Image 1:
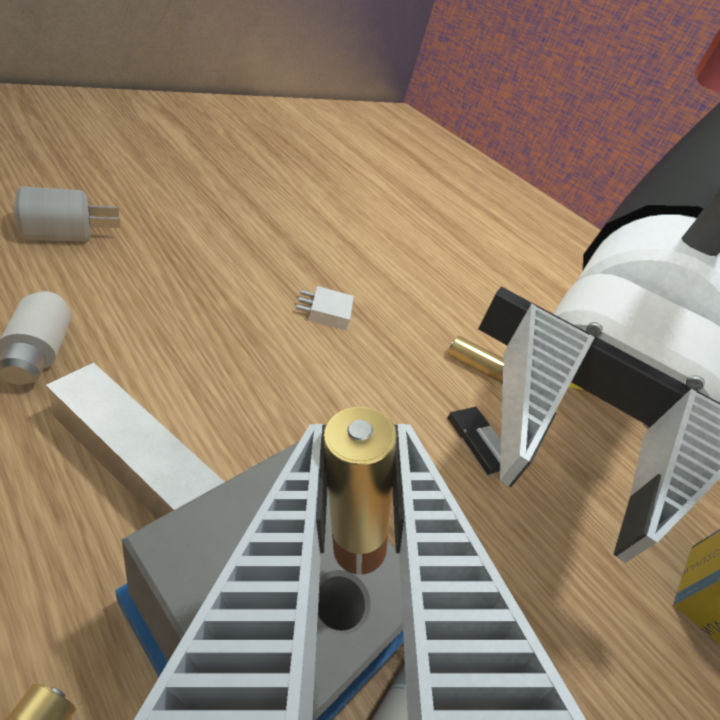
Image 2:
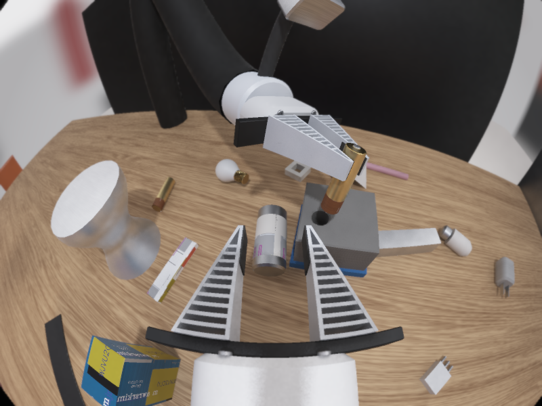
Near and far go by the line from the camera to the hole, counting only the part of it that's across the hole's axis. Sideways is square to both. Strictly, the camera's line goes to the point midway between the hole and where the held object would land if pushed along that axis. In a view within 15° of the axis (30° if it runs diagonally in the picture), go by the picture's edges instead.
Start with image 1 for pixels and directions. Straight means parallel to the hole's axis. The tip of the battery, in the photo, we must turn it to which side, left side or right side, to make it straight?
left
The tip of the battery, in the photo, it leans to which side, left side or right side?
right
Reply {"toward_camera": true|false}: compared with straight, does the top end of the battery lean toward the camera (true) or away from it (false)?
{"toward_camera": true}
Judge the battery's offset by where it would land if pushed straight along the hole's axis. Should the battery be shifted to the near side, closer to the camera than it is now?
Yes
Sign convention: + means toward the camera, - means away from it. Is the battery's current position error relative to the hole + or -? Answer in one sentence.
The error is -.
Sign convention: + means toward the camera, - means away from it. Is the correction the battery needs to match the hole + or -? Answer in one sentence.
The correction is +.
